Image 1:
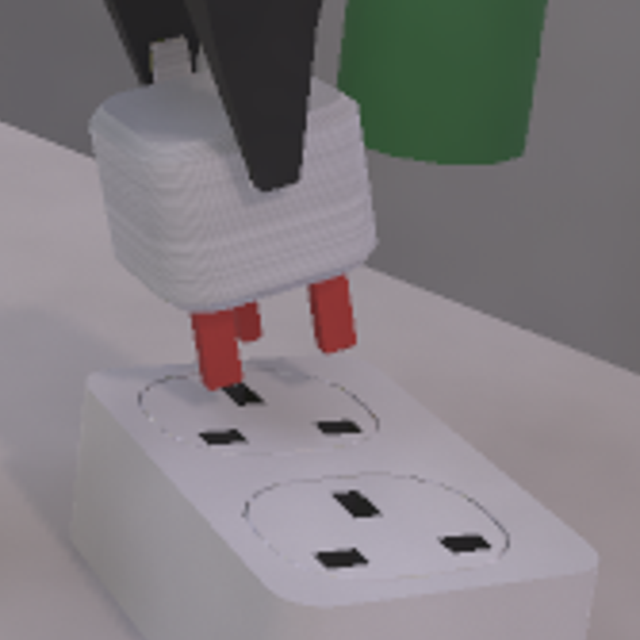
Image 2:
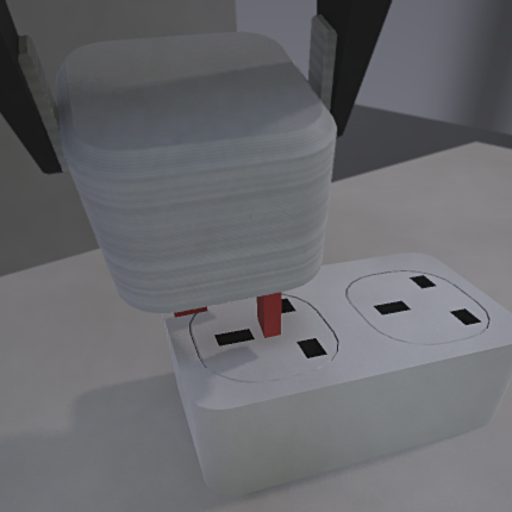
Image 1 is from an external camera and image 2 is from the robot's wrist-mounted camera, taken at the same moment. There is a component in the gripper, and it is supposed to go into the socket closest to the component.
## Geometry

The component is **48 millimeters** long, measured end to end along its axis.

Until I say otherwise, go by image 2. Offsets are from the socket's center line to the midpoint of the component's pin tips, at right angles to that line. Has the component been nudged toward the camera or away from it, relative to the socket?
Away from it

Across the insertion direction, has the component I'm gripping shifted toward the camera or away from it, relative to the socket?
It has shifted away from the camera.

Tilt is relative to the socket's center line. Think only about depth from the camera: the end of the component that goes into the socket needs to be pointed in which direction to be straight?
Toward the camera

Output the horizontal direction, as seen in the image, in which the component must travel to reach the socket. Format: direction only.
right

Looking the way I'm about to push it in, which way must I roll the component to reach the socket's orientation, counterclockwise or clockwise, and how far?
Counterclockwise, 2°.
